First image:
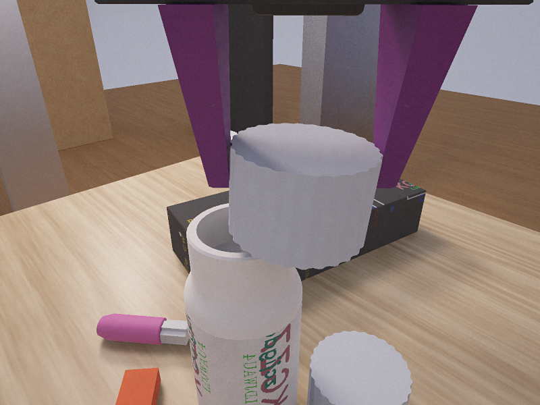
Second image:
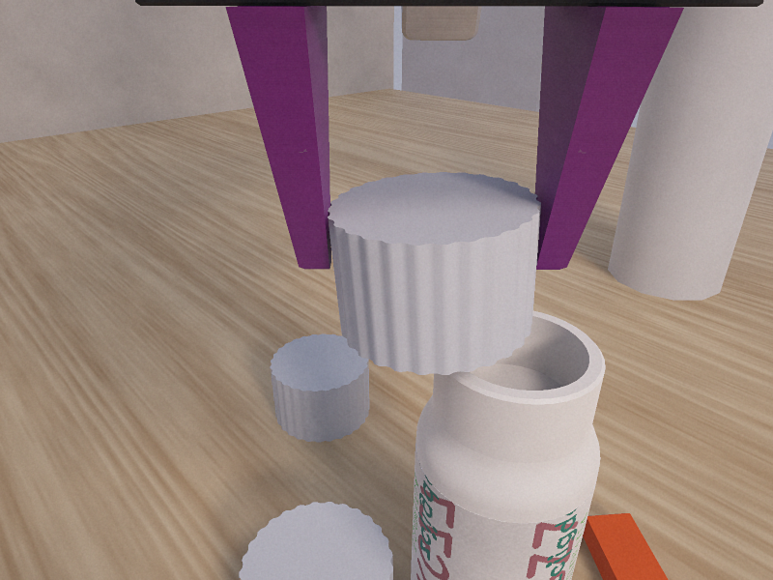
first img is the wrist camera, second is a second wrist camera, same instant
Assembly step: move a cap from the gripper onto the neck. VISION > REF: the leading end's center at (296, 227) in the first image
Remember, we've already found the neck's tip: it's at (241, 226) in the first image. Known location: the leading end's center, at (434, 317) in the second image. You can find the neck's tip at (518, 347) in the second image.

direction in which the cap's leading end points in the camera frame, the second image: [0.06, 0.88, 0.47]
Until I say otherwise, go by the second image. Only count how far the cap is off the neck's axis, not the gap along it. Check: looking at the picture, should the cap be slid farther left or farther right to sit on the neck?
Farther right
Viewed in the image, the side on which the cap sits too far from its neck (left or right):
Left
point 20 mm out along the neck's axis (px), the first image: (239, 174)
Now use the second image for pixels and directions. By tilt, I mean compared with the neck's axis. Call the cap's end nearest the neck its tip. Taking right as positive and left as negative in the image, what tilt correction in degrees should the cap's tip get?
-4°
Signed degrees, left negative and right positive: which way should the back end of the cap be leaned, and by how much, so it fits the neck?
+4°
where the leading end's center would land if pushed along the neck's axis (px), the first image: (295, 237)
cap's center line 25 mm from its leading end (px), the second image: (432, 218)
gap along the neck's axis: 4.0 mm
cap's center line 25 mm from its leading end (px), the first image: (304, 156)
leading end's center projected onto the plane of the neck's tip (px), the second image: (433, 331)
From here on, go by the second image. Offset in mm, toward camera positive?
-3.0 mm
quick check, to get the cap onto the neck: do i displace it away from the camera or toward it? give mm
toward the camera, 3.0 mm
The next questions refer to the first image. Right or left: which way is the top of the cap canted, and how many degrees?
Right, 4 degrees
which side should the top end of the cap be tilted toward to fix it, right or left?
left
